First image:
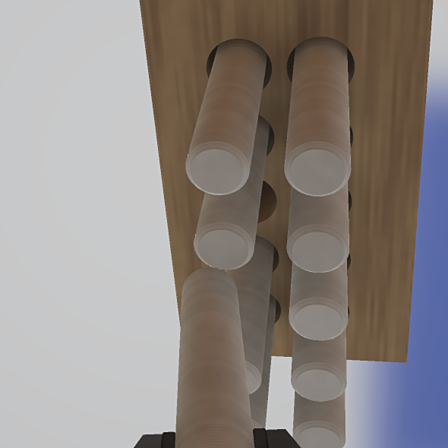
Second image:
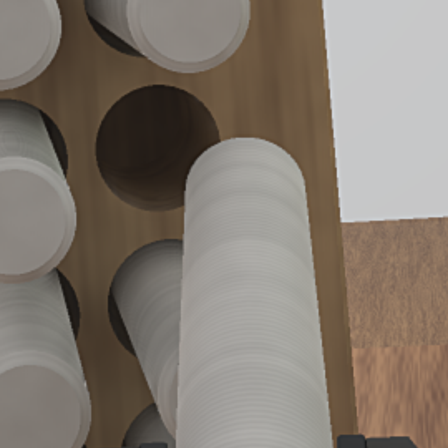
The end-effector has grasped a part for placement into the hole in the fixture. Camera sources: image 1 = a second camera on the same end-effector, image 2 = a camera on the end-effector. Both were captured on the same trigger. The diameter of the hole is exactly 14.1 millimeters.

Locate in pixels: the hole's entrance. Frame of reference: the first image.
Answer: (246, 200)
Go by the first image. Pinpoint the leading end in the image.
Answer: (209, 291)
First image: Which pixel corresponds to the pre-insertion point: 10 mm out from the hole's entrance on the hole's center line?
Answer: (243, 225)
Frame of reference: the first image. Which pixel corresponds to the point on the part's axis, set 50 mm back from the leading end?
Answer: (214, 434)
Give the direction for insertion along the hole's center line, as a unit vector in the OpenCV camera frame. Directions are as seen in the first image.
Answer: [0.16, -0.53, 0.83]
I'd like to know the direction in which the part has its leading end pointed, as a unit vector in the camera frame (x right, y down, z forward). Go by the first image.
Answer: [0.03, -0.26, 0.97]
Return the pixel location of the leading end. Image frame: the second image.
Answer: (245, 188)
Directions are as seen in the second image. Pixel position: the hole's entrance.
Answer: (158, 148)
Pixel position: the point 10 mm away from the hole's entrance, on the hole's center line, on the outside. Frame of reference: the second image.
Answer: (168, 159)
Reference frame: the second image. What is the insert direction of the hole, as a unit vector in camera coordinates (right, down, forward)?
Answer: [-0.11, 0.05, 0.99]
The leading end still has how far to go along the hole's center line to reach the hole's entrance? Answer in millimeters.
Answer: 32.5 mm
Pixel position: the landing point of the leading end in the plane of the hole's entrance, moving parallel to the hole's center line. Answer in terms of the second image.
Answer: (200, 146)
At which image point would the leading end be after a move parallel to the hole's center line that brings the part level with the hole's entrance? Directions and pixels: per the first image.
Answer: (226, 199)
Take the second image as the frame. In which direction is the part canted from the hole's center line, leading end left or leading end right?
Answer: Right
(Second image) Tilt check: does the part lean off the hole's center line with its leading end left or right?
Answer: Right
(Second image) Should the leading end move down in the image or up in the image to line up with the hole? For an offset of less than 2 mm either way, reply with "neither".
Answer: neither
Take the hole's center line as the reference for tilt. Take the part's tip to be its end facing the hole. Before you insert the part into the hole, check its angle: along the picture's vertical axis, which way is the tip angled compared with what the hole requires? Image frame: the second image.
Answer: Up
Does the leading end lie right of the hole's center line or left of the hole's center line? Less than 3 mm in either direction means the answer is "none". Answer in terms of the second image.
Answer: Right
